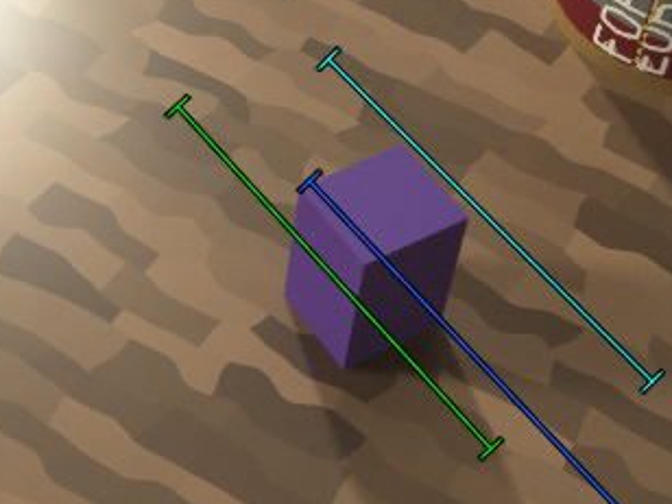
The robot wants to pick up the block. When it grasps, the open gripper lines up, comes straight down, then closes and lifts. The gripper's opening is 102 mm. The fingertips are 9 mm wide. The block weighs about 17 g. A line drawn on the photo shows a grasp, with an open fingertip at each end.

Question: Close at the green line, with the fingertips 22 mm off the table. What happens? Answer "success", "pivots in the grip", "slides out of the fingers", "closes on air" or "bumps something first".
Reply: success
